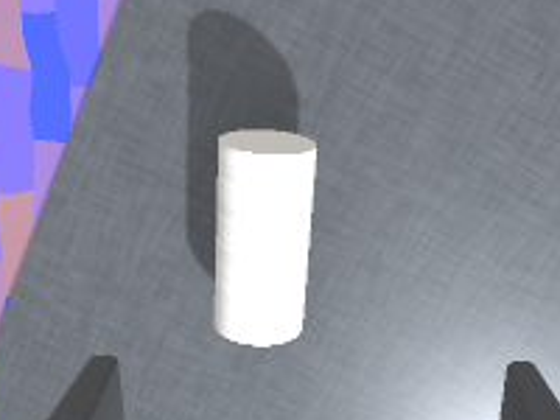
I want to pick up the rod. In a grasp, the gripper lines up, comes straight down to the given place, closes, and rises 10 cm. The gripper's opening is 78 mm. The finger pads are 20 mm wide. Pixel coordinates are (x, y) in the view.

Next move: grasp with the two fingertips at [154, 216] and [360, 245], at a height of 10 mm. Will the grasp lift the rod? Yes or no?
Yes
